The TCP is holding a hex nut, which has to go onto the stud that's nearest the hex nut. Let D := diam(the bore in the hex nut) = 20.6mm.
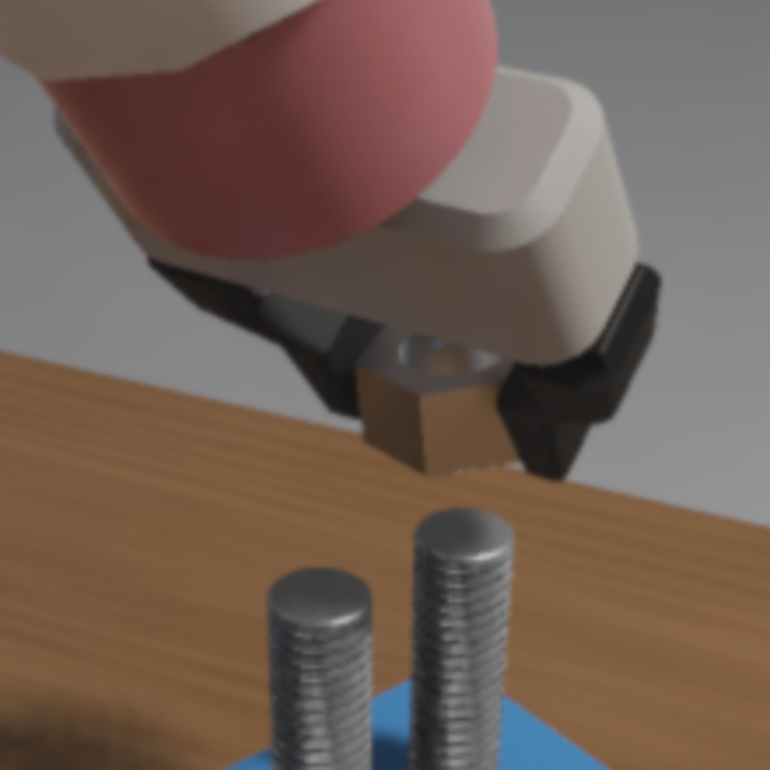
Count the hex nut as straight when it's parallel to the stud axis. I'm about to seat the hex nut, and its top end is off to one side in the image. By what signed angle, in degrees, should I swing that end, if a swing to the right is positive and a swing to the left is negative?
5.6°

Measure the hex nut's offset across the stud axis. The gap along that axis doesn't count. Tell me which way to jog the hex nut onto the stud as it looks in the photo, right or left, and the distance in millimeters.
Right, 2.0 millimeters

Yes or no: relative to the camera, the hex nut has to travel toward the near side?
Yes

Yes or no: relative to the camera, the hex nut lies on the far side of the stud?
Yes

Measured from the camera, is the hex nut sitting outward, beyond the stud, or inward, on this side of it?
Outward
